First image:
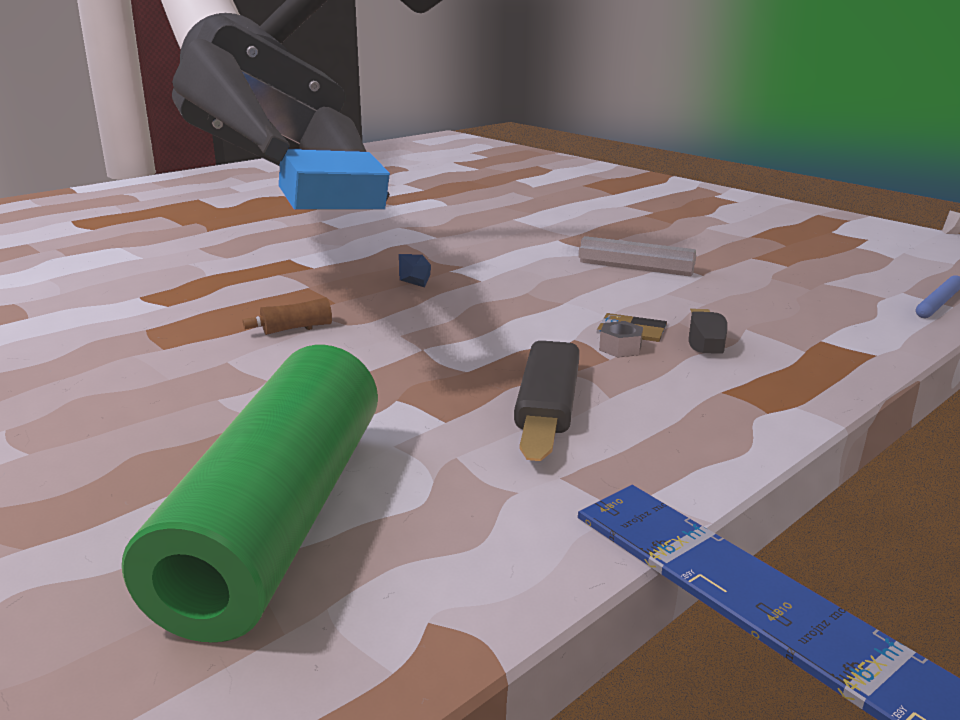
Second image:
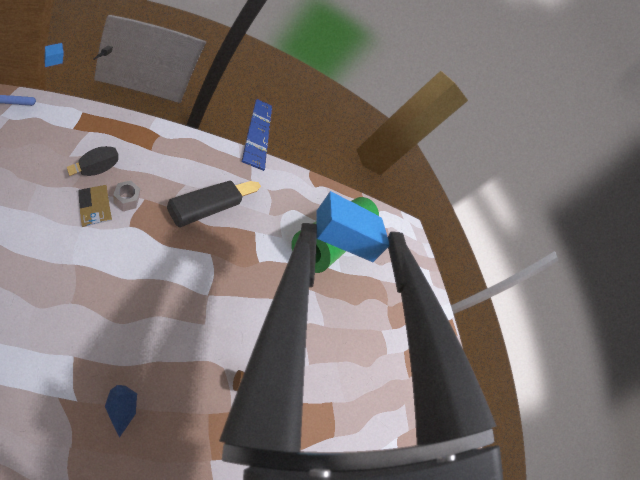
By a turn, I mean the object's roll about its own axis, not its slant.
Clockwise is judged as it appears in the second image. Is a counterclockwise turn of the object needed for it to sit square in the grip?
Yes

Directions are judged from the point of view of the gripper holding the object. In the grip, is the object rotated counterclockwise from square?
No

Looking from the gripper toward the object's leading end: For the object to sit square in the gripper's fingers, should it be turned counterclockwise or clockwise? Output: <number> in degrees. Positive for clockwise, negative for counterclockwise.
-24

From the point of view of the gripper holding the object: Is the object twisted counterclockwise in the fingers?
No
